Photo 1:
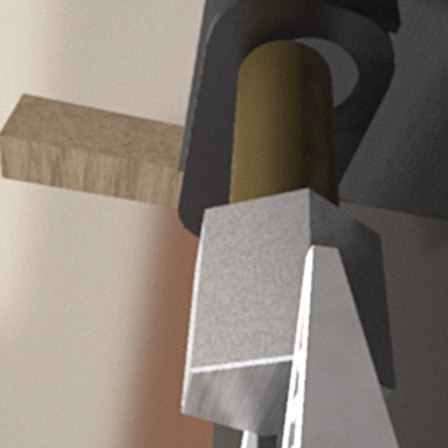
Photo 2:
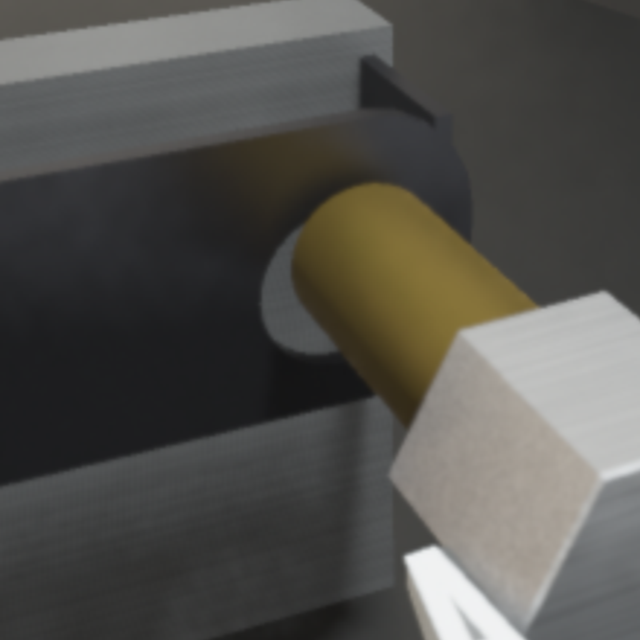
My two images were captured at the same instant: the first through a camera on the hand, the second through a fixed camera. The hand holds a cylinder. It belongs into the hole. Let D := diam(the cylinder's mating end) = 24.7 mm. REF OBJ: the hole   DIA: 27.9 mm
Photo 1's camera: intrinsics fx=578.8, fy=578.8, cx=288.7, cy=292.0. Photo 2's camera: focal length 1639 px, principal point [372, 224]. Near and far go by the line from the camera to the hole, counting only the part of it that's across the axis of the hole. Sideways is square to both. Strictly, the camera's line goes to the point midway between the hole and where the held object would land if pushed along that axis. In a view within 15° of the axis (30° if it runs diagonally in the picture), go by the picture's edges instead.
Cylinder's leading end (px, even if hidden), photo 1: [285, 78]
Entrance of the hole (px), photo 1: [307, 83]
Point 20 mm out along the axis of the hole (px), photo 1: [308, 136]
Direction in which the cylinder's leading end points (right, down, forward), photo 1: [0.00, -0.85, 0.52]
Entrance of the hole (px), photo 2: [342, 286]
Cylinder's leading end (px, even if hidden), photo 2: [359, 252]
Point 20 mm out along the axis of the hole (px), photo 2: [394, 343]
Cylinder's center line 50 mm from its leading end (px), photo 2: [510, 407]
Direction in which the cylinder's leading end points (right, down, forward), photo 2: [-0.40, -0.40, 0.83]
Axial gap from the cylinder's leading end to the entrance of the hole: 2.4 mm
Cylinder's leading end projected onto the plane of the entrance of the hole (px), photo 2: [353, 246]
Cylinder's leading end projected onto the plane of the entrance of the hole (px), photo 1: [285, 72]
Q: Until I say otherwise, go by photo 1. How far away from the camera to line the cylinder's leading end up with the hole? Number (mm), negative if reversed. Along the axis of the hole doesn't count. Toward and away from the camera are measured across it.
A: 3.9
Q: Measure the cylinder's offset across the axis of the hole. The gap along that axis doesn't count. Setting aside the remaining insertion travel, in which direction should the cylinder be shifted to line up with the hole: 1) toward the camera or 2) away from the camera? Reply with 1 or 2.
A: 2
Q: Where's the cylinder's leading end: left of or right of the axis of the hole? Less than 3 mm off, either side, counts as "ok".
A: Left
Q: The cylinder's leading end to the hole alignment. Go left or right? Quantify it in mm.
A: Right, 5.9 mm
